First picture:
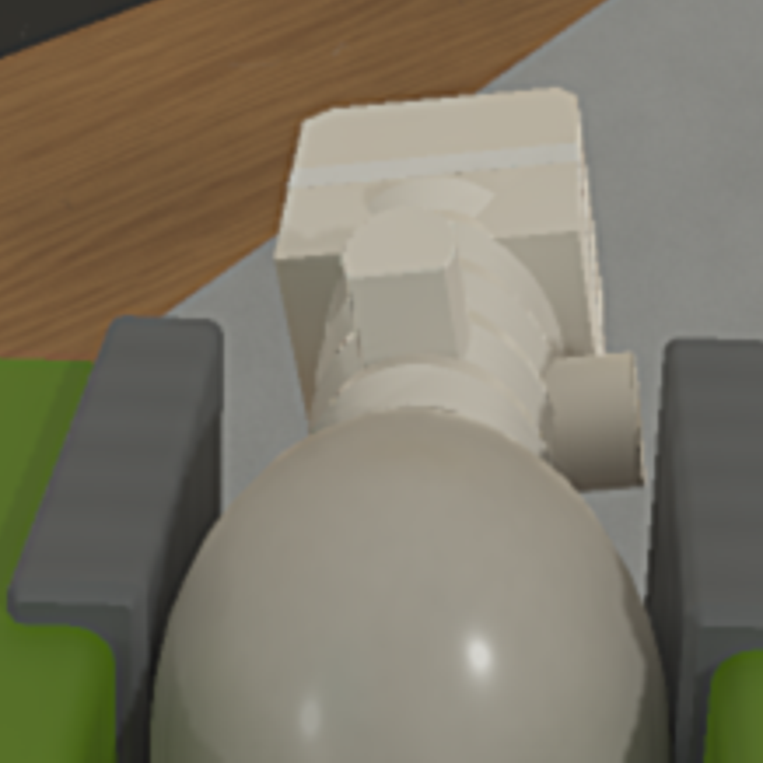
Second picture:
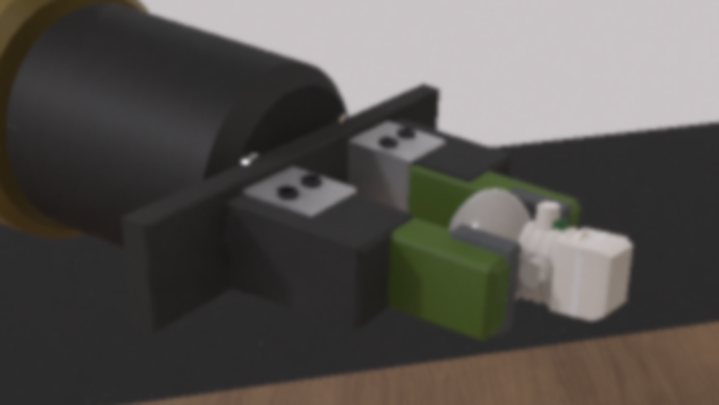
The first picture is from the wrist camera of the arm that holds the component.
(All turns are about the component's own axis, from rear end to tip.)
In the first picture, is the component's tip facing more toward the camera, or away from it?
Away
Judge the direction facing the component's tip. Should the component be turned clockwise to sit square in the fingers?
No
